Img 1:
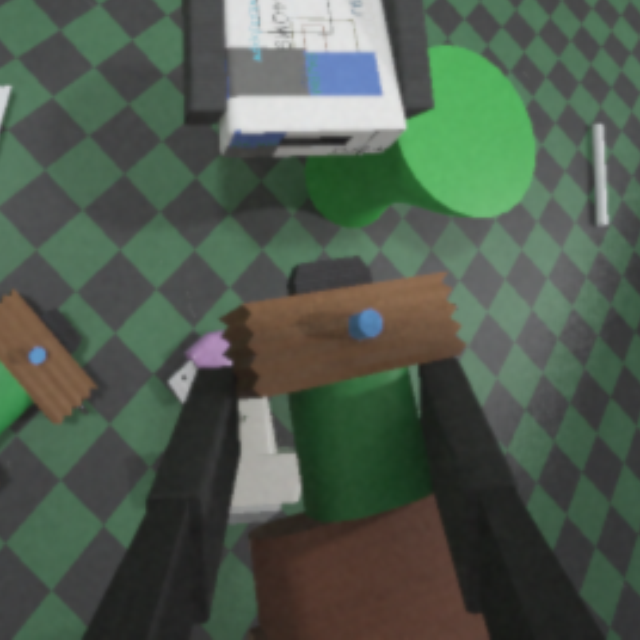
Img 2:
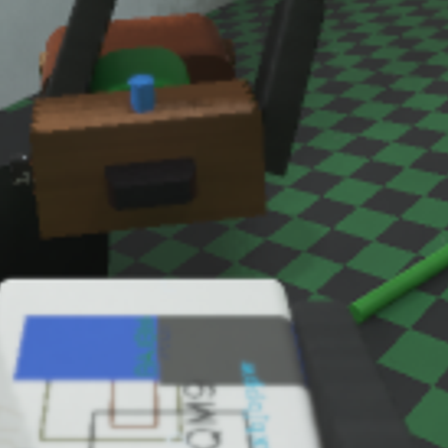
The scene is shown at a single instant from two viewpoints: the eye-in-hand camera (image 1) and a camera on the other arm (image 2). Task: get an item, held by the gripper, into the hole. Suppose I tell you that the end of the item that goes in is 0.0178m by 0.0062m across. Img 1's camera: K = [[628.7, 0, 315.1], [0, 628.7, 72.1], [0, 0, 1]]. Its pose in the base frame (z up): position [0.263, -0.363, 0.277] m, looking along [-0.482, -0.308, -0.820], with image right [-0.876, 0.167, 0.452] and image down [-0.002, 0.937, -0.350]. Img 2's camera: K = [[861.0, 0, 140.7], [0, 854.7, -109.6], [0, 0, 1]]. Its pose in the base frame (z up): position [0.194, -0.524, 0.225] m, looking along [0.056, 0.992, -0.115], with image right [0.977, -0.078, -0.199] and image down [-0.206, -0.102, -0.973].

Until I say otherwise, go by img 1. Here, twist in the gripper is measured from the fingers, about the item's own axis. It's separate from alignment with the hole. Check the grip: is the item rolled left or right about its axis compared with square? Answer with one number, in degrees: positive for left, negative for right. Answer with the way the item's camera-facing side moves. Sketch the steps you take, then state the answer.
Across its tip, its midline runs from (295, 265) to (354, 257)
Square in the fingers, that would run from (294, 267) to (357, 255)
So it's rolled about 20° right
=> -20

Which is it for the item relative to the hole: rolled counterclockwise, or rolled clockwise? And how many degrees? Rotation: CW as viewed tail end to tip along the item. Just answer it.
Clockwise, 4°

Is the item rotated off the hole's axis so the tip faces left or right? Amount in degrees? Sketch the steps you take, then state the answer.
Tip at (325, 261)
50 mm back along its center line: (374, 527)
If it were straight, that would be at (359, 530)
The difference has a component of 15.9 px right
At about 5.24 px/mm, that's 15.9 / 5.24 = 3.0 mm
Its tail end leans asin(3.0 / 50) = 3° that way, so its tip points left
=> Left, 3°

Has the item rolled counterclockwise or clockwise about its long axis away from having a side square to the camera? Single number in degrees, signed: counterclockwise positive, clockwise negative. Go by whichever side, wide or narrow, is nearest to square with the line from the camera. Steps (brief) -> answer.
Across its tip, its midline runs from (295, 265) to (354, 257)
Square to the camera, that would run from (294, 267) to (357, 255)
So it's rolled about 22° clockwise
=> -22

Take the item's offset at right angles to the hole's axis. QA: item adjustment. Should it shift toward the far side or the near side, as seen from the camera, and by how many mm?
Far side, 4.3 mm

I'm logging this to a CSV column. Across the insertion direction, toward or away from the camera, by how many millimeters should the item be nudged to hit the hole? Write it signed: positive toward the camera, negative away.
-4.3

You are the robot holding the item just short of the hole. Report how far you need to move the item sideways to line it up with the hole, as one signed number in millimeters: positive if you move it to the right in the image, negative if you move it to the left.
+1.0 mm

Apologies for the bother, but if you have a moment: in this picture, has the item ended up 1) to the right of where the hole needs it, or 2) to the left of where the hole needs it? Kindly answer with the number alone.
2
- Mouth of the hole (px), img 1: (314, 141)
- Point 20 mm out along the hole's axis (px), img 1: (325, 221)
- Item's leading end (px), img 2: (153, 195)
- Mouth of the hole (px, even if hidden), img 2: (141, 321)
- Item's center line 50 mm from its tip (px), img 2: (137, 83)
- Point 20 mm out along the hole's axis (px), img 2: (141, 244)
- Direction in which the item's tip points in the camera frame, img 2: [0.06, 0.21, -0.97]
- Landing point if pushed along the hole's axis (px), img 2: (155, 300)
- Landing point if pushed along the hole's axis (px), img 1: (309, 136)

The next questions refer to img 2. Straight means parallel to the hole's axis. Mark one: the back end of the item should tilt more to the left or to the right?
right

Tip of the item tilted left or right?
Right
